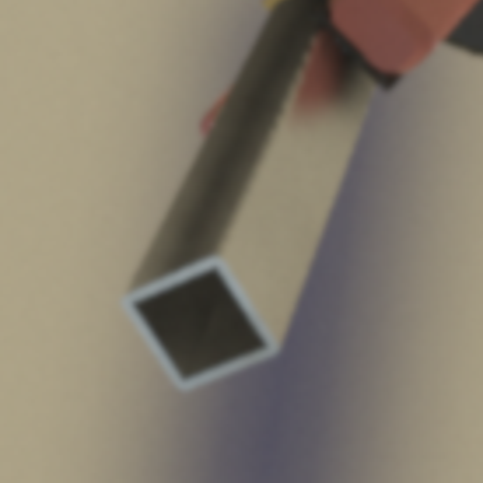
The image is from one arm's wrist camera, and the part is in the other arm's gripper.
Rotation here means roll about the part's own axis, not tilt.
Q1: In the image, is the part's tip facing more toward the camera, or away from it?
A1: Toward

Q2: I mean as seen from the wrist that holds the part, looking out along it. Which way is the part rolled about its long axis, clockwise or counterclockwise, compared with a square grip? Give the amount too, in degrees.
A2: 17° counterclockwise
